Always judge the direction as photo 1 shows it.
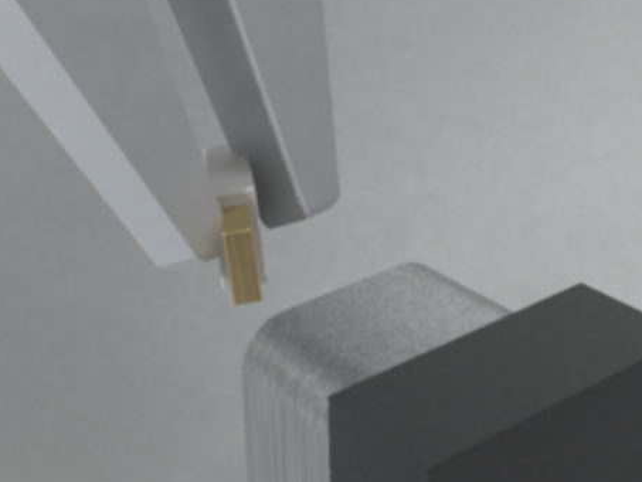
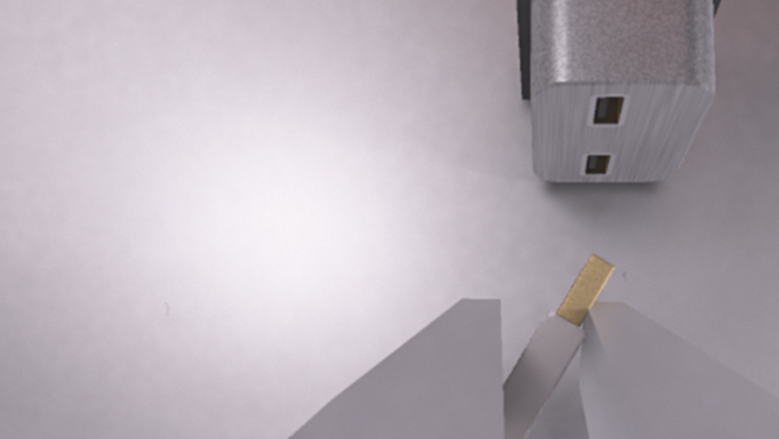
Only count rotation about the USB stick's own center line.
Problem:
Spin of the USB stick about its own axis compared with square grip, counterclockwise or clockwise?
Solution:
clockwise
